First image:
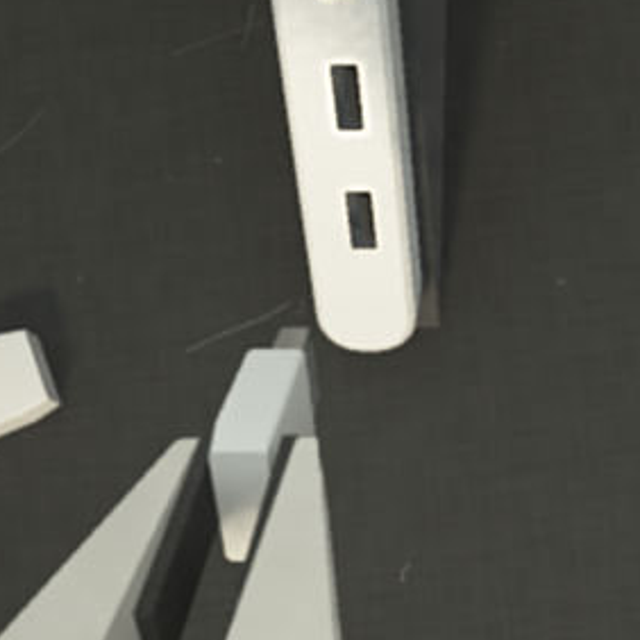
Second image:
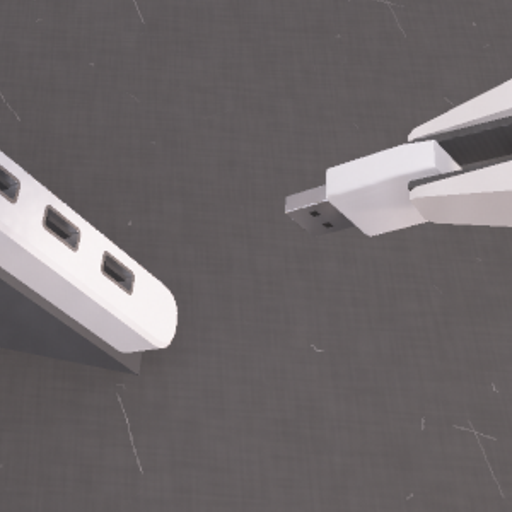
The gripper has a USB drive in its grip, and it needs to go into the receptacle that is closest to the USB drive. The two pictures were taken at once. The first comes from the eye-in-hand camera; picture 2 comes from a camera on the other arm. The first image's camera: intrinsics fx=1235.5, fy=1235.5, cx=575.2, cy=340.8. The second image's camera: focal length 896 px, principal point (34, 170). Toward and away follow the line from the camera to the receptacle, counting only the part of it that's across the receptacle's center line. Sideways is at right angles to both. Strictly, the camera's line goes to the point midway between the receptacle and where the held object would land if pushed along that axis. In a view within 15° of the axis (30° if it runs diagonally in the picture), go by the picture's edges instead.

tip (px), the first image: (300, 363)
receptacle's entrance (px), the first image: (361, 220)
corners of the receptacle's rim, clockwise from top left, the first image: (343, 190), (371, 190), (378, 249), (350, 250)
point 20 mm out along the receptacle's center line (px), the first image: (345, 275)
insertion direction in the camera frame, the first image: [0.00, -0.56, 0.83]
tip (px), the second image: (299, 217)
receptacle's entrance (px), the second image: (117, 273)
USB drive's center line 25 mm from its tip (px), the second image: (403, 187)
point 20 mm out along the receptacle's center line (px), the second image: (179, 260)
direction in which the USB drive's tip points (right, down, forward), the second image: [-0.68, 0.29, 0.68]
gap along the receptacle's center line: 57.7 mm
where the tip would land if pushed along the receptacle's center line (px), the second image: (101, 260)
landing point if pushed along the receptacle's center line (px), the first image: (356, 184)
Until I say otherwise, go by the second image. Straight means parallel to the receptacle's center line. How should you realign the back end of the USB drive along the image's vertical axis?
Tilt it down
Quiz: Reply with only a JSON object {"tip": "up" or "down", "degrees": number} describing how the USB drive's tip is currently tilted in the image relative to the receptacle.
{"tip": "down", "degrees": 4}
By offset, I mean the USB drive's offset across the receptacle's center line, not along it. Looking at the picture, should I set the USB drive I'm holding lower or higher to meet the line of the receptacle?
lower
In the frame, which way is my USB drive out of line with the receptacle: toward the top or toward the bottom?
top
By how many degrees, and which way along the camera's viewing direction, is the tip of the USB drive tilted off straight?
4° away from the camera
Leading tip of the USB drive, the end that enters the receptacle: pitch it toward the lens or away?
Toward the lens
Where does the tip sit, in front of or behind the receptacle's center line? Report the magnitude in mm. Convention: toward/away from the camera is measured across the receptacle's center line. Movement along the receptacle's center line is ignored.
in front, 6.3 mm
